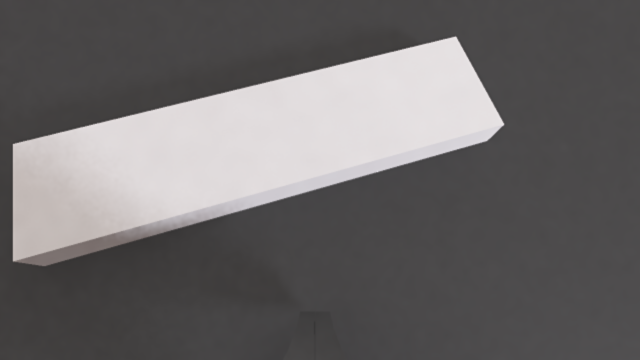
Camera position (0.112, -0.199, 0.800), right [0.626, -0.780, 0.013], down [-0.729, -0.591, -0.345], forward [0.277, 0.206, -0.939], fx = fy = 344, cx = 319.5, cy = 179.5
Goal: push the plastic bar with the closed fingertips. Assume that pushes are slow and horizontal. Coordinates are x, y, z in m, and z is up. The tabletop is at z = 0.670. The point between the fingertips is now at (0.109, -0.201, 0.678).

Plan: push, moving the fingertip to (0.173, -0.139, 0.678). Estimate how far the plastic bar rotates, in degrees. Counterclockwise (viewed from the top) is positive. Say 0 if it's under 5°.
28

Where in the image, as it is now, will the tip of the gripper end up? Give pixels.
(297, 88)

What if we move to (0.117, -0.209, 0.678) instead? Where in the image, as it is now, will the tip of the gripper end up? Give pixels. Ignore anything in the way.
(347, 314)
